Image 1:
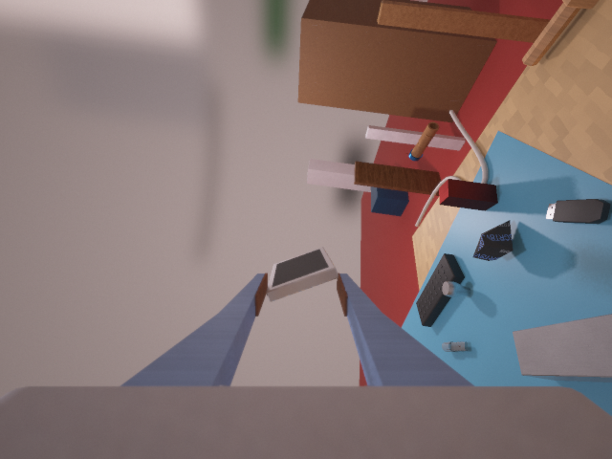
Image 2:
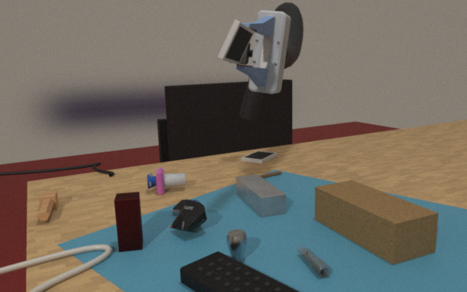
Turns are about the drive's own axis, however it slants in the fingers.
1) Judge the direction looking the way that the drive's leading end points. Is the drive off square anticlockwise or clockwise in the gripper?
anticlockwise
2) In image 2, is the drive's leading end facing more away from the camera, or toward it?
toward
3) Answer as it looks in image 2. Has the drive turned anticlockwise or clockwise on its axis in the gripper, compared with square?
clockwise
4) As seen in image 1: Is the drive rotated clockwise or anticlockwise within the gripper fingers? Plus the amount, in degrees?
19° anticlockwise
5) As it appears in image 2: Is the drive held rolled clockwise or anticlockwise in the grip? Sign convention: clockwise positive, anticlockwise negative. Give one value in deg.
+19
